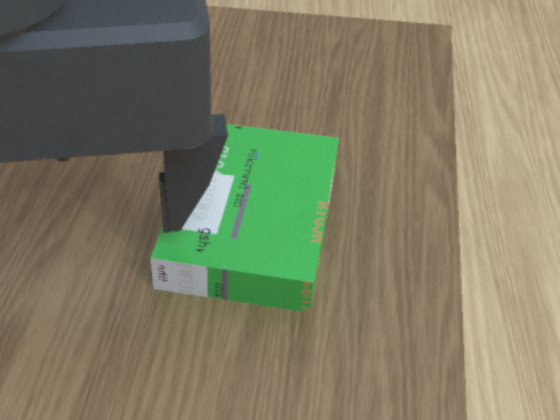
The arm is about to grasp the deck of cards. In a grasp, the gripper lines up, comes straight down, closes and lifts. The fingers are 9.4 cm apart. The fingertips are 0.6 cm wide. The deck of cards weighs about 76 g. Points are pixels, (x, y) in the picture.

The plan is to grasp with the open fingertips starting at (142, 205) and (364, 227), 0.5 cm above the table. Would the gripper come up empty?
No.
